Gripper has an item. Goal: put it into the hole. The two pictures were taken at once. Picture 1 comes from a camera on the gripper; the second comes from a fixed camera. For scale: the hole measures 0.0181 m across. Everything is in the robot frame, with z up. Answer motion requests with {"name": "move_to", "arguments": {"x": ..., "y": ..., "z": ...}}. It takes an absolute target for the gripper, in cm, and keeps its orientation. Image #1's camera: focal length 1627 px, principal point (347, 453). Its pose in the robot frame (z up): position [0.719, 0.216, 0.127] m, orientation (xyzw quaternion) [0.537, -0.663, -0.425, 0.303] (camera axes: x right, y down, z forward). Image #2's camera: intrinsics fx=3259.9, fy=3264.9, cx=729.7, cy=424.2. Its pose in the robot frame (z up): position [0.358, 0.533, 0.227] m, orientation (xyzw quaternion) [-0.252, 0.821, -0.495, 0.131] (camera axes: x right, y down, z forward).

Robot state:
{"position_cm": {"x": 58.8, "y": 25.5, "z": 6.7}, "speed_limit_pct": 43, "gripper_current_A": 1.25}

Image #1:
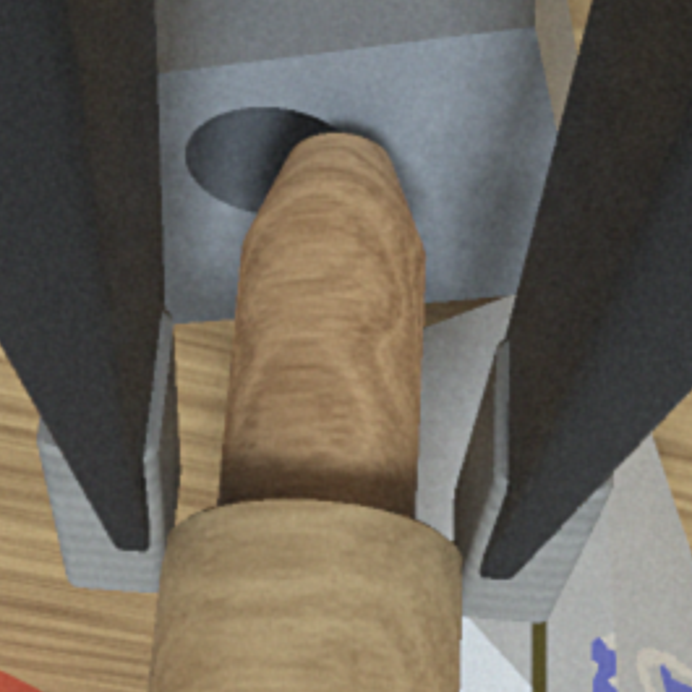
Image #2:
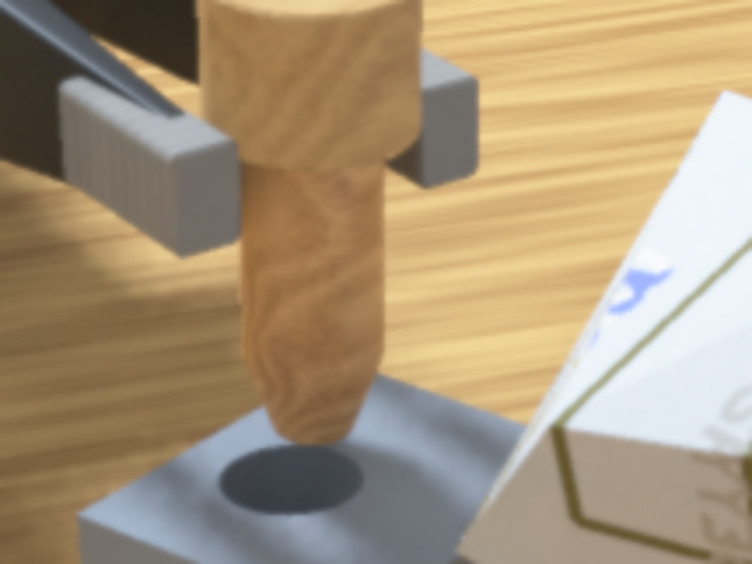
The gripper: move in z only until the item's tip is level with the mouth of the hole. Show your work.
Now at {"x": 58.8, "y": 25.5, "z": 6.7}
Move by {"x": 0.0, "y": 0.0, "z": -0.3}
x: 58.8 + 0.0 = 58.8
y: 25.5 + 0.0 = 25.5
z: 6.7 - 0.3 = 6.4
Final answer: {"name": "move_to", "arguments": {"x": 58.8, "y": 25.5, "z": 6.4}}
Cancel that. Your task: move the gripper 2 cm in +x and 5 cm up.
{"name": "move_to", "arguments": {"x": 60.8, "y": 25.5, "z": 11.7}}
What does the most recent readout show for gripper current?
1.25 A
